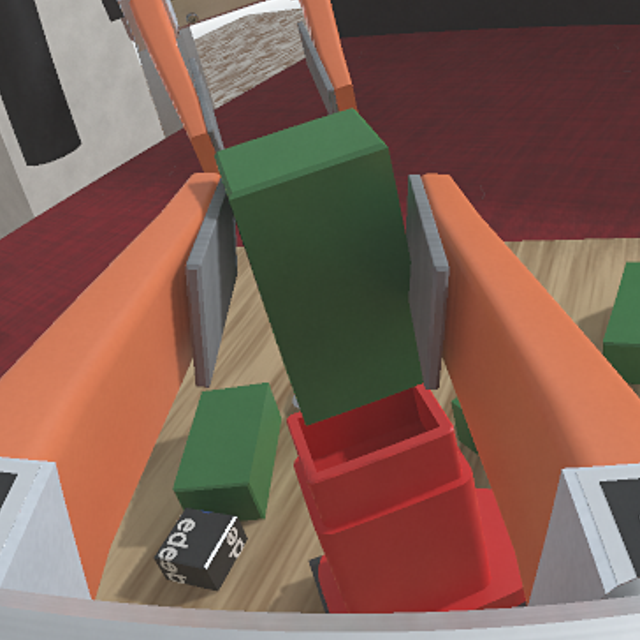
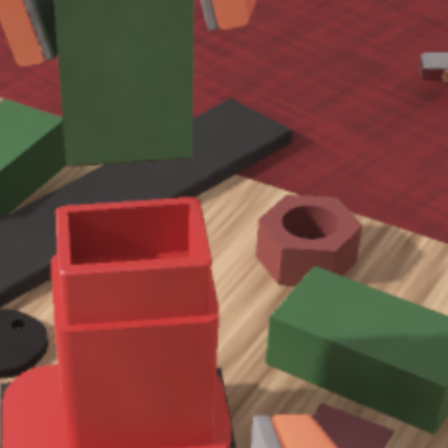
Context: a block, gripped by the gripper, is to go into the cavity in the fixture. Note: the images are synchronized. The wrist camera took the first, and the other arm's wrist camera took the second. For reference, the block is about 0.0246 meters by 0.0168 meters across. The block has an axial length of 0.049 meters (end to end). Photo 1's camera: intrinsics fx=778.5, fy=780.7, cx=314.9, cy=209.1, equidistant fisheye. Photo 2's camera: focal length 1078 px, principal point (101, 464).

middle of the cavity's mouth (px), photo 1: (366, 423)
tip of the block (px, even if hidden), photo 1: (357, 377)
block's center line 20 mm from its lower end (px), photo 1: (335, 295)
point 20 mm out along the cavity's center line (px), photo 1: (344, 347)
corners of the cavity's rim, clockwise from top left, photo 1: (297, 418), (410, 377), (440, 426), (316, 472)
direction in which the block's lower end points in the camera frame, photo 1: [0.22, 0.84, 0.50]
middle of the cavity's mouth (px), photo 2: (131, 233)
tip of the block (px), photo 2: (126, 145)
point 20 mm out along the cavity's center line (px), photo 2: (129, 148)
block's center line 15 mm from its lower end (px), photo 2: (124, 71)
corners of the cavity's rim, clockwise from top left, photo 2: (67, 211), (189, 203), (199, 256), (70, 265)
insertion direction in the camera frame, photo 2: [0.04, 0.66, 0.75]
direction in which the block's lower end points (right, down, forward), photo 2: [0.05, 0.74, 0.67]
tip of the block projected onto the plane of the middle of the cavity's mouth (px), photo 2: (128, 215)
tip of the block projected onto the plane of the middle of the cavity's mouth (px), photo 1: (375, 441)
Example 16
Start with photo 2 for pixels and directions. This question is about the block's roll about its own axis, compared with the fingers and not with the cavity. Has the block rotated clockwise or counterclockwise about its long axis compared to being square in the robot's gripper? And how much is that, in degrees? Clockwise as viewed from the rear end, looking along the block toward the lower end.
16 degrees counterclockwise
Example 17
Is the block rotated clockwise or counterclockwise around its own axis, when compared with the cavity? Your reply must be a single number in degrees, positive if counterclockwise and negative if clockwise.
0
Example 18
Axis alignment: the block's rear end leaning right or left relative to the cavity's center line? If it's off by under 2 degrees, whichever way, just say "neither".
neither
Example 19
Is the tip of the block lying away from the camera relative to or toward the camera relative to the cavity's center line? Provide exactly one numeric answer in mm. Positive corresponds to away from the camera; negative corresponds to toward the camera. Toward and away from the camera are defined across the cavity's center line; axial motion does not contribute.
6.3
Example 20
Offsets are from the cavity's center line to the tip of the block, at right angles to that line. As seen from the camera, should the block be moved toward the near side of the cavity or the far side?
near
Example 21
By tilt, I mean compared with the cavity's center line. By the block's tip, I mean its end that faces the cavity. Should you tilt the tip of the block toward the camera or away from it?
away
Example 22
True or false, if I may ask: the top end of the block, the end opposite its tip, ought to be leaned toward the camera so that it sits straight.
True
